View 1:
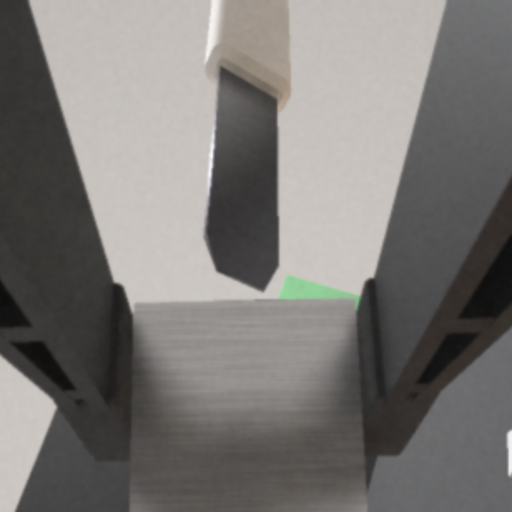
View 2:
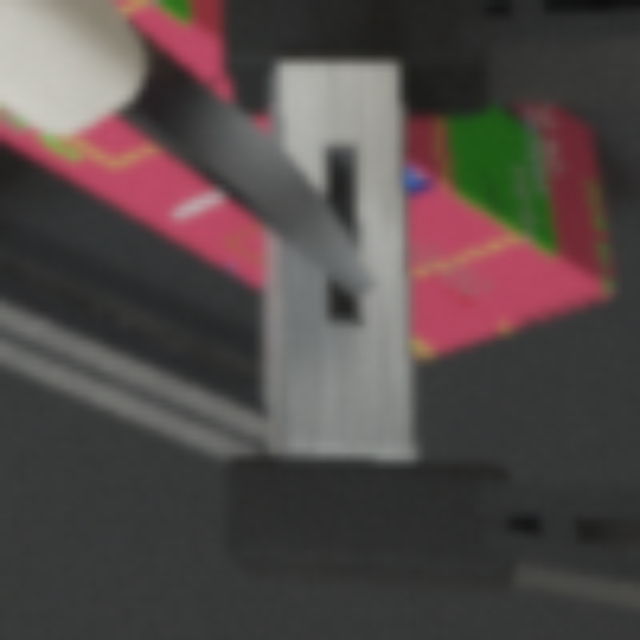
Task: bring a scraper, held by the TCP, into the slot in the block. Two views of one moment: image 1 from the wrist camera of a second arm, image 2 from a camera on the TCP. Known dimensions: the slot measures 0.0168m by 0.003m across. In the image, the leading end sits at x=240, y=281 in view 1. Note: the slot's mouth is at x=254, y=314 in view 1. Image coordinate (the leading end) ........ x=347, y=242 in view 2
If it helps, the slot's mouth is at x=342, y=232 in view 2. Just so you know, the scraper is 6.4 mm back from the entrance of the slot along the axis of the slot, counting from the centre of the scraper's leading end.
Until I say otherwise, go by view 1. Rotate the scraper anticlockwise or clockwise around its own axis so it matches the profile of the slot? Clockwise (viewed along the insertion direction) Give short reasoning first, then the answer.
Across its leading end, its midline runs from x=216, y=270 to x=264, y=291
Matched to the slot, that would run from x=214, y=281 to x=267, y=281
So it's rolled about 28° anticlockwise
Answer: clockwise
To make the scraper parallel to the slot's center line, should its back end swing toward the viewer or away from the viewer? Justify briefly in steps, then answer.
Leading end at x=240, y=281
50 mm back along its center line: x=246, y=126
If it were straight, that would be at x=236, y=43
The difference has a component of 69.9 px away from the viewer
At about 4.16 px/mm, that's 69.9 / 4.16 = 16.8 mm
Its back end leans asin(16.8 / 50) = 20° that way, so its leading end points toward the viewer
Answer: toward
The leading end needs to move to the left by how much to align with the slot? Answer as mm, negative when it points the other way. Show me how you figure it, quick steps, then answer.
Leading end at x=240, y=281, slot at x=254, y=314
Gap along the axis ≈ 6.4 mm
Pushed straight in, it lands at x=241, y=315
Its miss has a component of 13.0 px to the left
Scale that way ≈ 5.75 px/mm
Offset = 13.0 / 5.75 = 2.3 mm
Answer: -2.3
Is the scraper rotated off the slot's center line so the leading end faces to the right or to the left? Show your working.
Leading end at x=240, y=281
50 mm back along its center line: x=246, y=126
If it were straight, that would be at x=236, y=43
The difference has a component of 8.3 px to the right
At about 4.88 px/mm, that's 8.3 / 4.88 = 1.7 mm
Its back end leans asin(1.7 / 50) = 2° that way, so its leading end points to the left
Answer: left
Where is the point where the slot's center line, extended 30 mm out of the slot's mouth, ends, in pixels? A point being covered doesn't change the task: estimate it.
x=251, y=163
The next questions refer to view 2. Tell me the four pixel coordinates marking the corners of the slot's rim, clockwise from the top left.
x=323, y=143, x=357, y=143, x=363, y=325, x=328, y=323
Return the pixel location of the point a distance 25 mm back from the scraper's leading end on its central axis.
x=253, y=167
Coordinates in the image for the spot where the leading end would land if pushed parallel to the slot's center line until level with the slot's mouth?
x=343, y=257
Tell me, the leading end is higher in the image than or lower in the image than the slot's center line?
lower
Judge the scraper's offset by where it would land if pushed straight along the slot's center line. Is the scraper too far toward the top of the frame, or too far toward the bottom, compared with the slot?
Too far toward the bottom
